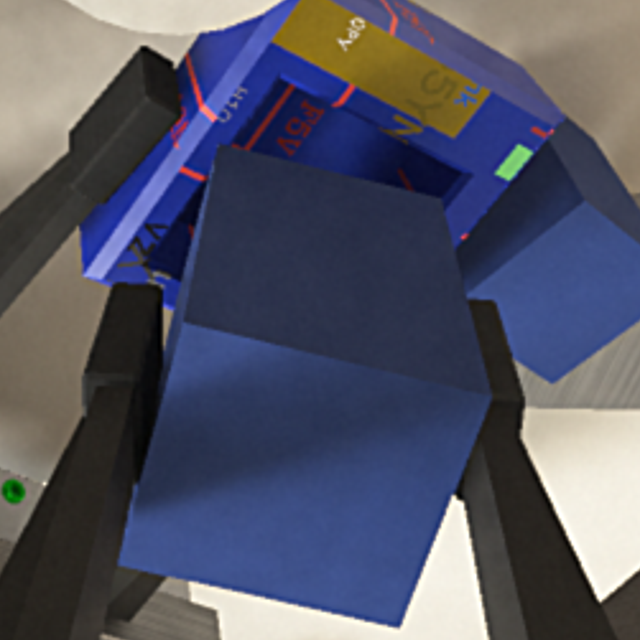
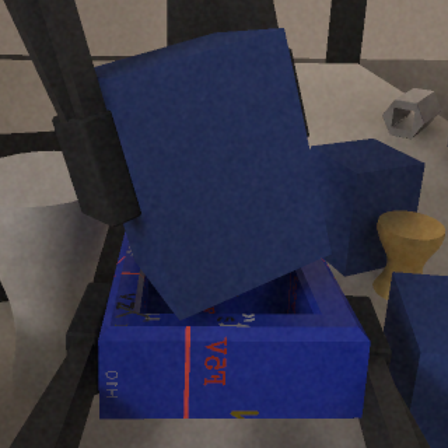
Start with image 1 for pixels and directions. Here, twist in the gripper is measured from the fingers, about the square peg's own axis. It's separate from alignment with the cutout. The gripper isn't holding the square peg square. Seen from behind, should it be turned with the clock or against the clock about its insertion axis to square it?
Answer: It should be turned against the clock.
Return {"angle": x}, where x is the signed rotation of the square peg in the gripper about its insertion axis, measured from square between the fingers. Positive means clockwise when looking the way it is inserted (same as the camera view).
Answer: {"angle": 12.6}
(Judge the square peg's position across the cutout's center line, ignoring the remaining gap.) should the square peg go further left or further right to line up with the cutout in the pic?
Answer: further right
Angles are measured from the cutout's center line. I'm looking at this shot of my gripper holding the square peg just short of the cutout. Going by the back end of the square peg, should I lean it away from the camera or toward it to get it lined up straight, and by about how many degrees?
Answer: Away from the camera, 12.3°
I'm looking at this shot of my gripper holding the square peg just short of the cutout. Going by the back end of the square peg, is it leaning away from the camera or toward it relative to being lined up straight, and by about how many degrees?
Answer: Toward the camera, 12.3°
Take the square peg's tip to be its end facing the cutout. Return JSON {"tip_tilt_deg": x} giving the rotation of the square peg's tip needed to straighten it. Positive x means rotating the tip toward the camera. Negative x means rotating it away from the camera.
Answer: {"tip_tilt_deg": 12.3}
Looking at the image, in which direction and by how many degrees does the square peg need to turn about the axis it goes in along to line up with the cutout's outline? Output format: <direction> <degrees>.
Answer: clockwise 19.3
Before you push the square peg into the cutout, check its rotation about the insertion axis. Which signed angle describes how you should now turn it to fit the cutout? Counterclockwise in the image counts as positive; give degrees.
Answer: -19.3°
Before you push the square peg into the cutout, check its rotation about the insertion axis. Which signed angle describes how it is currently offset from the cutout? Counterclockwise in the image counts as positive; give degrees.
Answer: +19.3°
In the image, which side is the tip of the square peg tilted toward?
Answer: Right
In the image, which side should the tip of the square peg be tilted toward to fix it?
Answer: Left
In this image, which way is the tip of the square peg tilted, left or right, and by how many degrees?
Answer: Right, 10.1 degrees
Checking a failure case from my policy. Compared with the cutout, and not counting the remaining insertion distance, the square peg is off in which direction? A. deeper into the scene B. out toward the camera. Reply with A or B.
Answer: A
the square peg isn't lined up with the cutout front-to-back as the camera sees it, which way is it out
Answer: back, away from the camera
